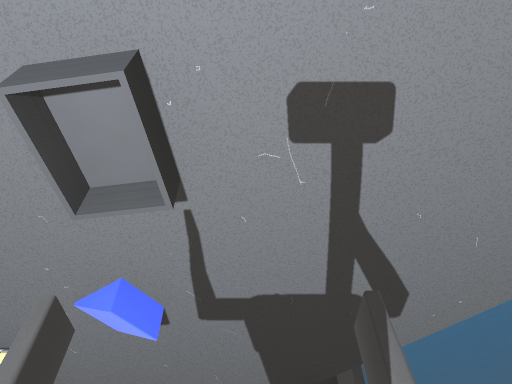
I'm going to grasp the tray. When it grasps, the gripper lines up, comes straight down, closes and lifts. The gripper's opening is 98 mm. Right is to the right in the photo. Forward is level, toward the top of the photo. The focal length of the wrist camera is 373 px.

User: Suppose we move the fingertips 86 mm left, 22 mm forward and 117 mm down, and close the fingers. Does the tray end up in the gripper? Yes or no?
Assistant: Yes

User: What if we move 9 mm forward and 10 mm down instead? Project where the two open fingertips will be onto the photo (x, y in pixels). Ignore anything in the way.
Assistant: (69, 273) and (356, 269)

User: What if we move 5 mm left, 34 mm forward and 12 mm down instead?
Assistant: (27, 214) and (351, 211)
